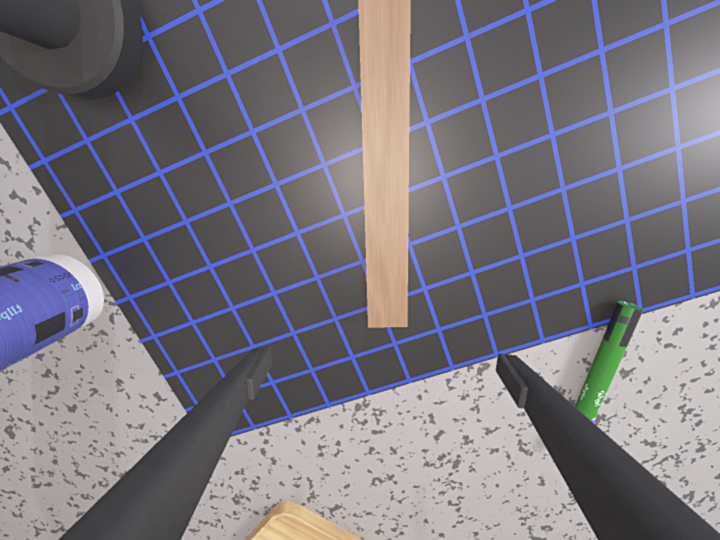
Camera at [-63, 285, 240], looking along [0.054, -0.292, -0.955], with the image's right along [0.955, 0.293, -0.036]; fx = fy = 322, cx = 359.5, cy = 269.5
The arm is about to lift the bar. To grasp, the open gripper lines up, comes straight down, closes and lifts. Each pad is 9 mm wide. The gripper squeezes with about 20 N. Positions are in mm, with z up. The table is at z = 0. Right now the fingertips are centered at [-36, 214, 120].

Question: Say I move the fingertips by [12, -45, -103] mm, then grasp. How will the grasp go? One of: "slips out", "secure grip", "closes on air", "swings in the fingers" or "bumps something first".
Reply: closes on air

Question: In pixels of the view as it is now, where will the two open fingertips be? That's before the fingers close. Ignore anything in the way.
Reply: [313, 335] and [436, 338]

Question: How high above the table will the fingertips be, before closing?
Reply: 17 mm
